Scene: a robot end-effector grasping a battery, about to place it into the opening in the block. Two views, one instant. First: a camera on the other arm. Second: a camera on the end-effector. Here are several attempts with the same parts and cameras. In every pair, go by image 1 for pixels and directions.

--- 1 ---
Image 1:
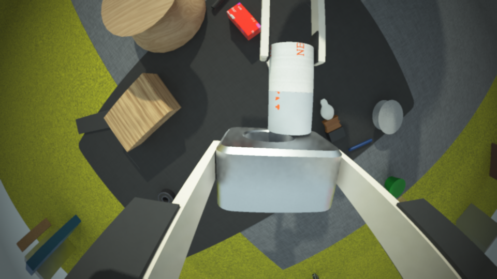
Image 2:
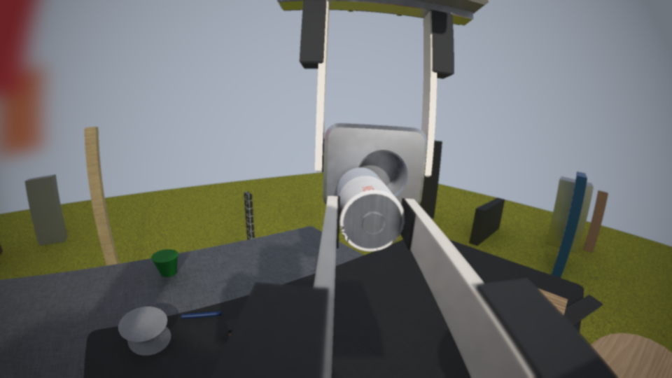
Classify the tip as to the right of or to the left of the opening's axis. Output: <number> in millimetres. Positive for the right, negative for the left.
11.3
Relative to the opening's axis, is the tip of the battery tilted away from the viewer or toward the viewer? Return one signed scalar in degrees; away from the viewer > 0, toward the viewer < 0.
1
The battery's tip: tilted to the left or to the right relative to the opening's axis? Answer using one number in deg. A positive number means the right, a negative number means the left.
2
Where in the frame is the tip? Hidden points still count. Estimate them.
[289, 130]
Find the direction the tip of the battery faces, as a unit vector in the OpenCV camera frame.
[-0.01, 0.97, 0.25]

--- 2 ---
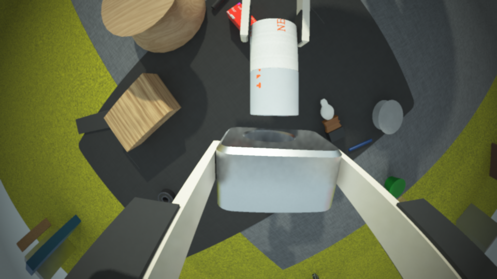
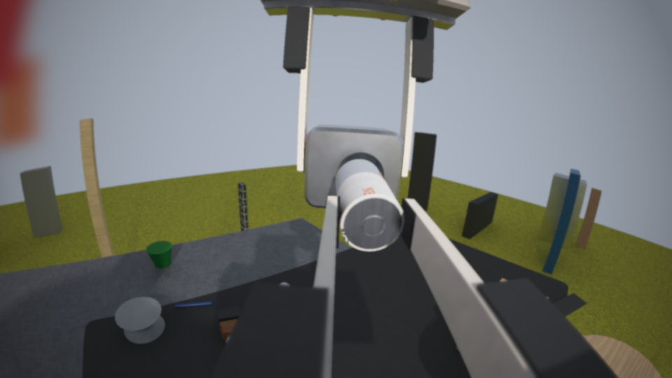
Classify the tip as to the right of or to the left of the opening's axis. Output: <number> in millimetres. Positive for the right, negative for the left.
2.1
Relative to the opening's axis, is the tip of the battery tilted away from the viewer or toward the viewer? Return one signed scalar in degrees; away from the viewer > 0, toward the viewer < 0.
-5
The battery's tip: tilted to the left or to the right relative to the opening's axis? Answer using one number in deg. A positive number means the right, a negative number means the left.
3
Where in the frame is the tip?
[274, 114]
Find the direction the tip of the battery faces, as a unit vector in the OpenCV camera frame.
[0.00, 0.99, 0.16]

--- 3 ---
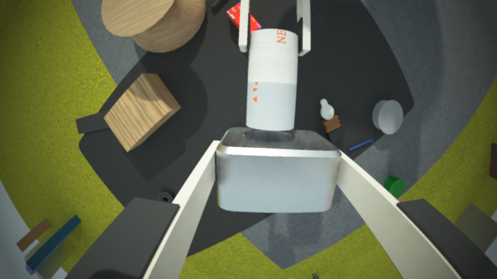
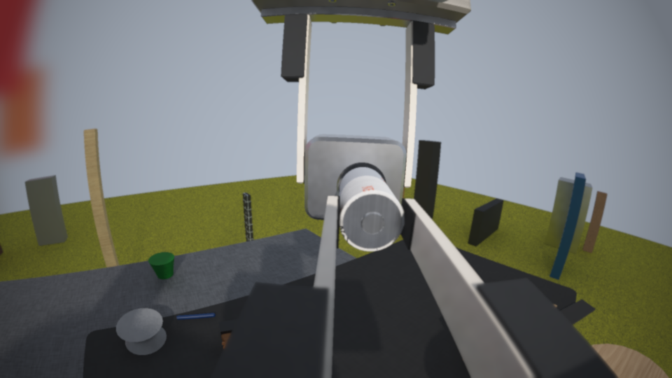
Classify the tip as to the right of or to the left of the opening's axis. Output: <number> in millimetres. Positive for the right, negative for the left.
0.0
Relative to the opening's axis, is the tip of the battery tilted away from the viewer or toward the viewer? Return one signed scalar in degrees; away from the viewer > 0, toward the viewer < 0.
0
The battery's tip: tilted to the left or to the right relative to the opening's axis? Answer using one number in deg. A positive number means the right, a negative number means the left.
0
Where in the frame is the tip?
[269, 126]
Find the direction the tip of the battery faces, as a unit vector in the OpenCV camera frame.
[-0.04, 0.97, 0.24]

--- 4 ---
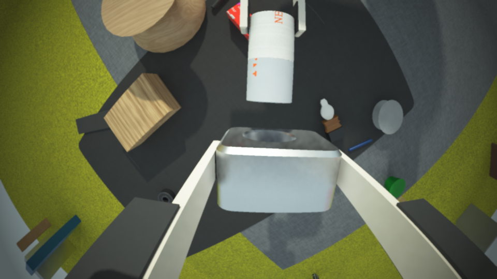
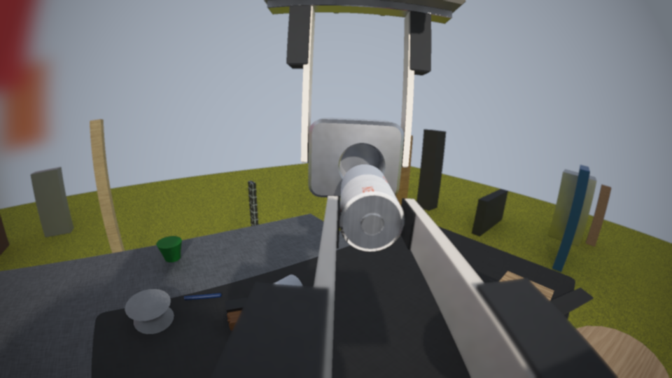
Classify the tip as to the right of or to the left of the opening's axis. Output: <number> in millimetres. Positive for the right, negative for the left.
-1.3
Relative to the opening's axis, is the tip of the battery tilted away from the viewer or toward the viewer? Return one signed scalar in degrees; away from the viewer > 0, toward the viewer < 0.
0
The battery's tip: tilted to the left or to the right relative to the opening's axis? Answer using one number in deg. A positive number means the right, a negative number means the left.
0
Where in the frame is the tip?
[269, 101]
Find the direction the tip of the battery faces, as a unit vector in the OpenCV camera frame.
[-0.04, 0.97, 0.24]

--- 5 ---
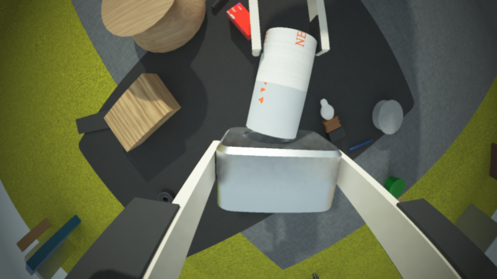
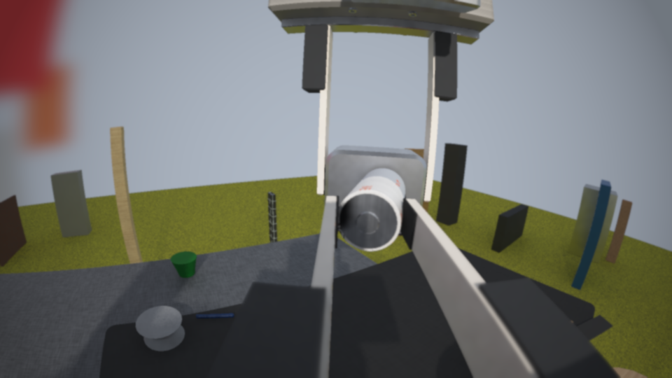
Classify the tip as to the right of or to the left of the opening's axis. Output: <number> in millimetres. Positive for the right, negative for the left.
0.7
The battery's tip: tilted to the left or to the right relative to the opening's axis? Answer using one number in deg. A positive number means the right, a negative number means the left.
-10
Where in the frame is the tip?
[270, 131]
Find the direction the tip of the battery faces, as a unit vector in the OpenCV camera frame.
[-0.21, 0.95, 0.24]

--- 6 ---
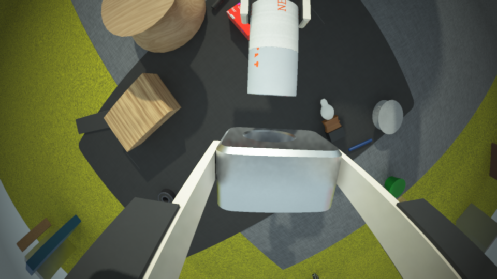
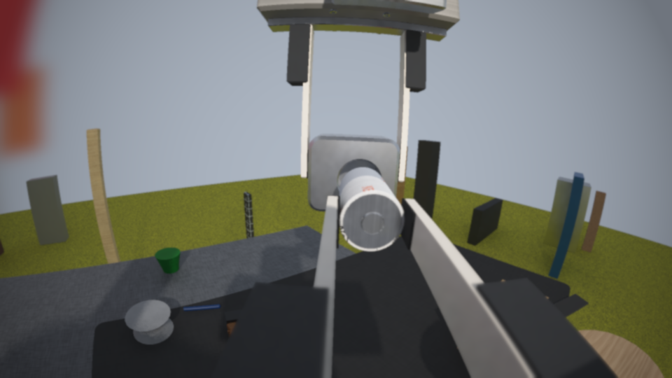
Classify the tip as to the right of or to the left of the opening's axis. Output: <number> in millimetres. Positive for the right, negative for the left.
0.0
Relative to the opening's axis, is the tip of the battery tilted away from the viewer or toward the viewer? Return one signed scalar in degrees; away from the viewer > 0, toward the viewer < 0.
0
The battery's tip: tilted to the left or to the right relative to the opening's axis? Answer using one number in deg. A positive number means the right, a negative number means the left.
0
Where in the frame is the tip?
[271, 95]
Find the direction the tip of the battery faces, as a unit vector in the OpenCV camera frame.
[-0.04, 0.97, 0.24]
